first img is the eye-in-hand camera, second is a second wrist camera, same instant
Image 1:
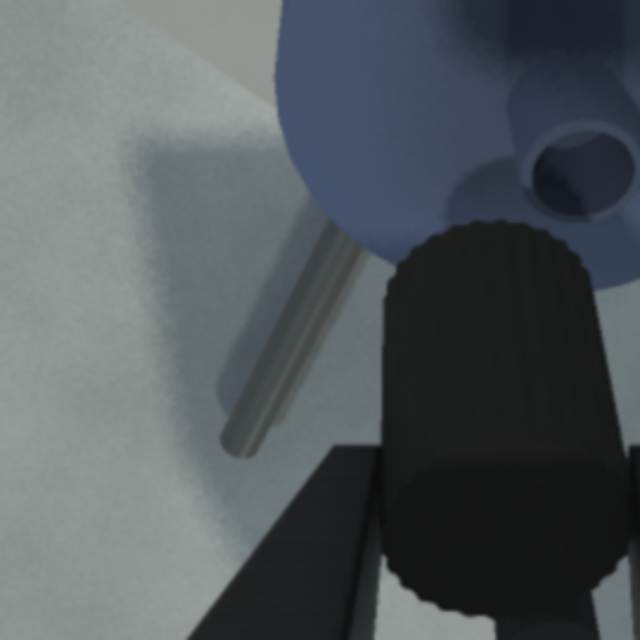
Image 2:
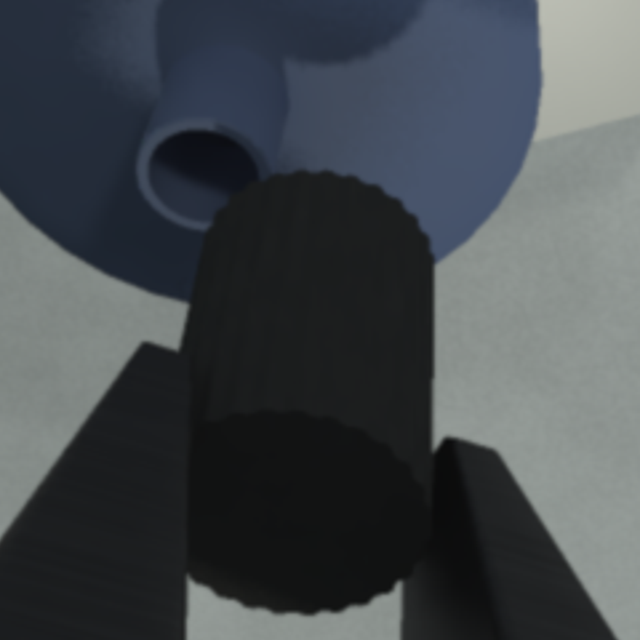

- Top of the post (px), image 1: (583, 174)
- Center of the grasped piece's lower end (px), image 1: (488, 303)
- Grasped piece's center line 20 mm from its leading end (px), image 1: (508, 524)
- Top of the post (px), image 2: (203, 176)
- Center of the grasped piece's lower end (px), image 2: (318, 264)
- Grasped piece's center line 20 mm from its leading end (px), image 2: (289, 506)
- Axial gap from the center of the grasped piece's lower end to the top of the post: 9.5 mm
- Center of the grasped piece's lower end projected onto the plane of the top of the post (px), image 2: (331, 179)
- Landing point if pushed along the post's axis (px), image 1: (478, 224)
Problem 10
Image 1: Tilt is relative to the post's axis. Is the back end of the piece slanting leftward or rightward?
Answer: It slants leftward.
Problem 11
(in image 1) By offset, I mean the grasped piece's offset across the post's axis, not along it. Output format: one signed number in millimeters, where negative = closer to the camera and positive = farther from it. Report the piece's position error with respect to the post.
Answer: 3.0
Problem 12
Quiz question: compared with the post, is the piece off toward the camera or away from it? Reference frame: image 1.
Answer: Away from it
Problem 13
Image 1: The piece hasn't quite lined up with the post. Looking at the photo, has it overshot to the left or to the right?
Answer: It has overshot to the left.
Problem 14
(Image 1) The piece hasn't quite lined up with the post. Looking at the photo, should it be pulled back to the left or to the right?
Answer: It should be pulled back to the right.
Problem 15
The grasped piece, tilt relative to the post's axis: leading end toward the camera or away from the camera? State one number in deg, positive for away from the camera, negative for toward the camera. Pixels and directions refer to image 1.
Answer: 0.3
